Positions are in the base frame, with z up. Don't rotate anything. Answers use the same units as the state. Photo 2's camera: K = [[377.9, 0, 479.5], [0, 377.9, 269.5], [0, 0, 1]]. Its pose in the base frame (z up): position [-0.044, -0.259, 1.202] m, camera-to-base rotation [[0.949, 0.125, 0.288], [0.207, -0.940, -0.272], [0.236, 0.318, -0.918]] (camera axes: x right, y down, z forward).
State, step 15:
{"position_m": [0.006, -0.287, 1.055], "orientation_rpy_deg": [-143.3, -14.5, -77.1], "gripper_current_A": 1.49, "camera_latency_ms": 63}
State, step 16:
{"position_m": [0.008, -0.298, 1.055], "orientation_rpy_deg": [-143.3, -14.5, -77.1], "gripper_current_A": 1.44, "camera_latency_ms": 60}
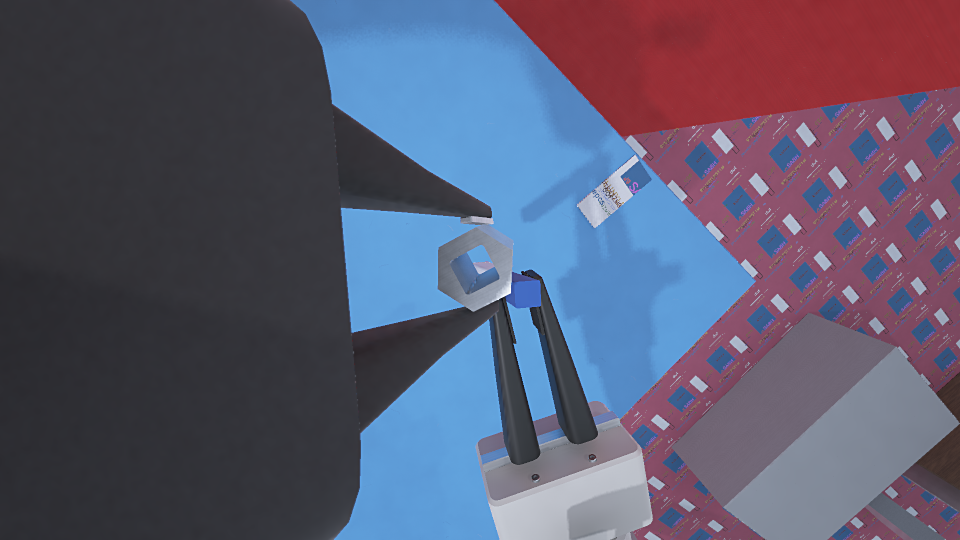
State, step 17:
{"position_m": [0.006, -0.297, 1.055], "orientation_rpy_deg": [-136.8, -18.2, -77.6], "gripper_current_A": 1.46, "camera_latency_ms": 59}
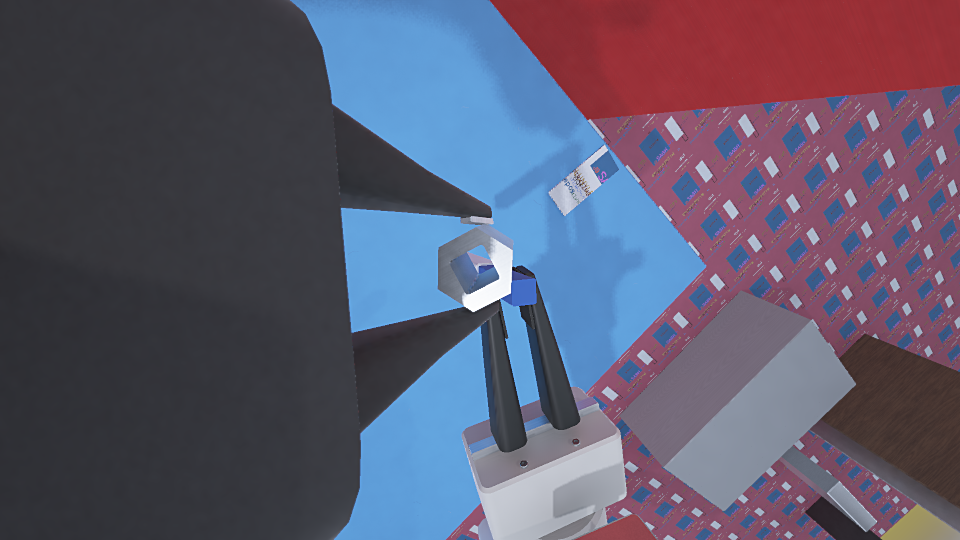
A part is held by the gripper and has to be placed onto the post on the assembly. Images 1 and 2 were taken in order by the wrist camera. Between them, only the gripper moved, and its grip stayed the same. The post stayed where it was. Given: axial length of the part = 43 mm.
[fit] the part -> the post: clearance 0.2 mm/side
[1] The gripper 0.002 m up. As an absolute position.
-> [0.006, -0.297, 1.057]
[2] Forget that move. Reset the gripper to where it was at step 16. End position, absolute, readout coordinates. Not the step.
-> [0.008, -0.298, 1.055]
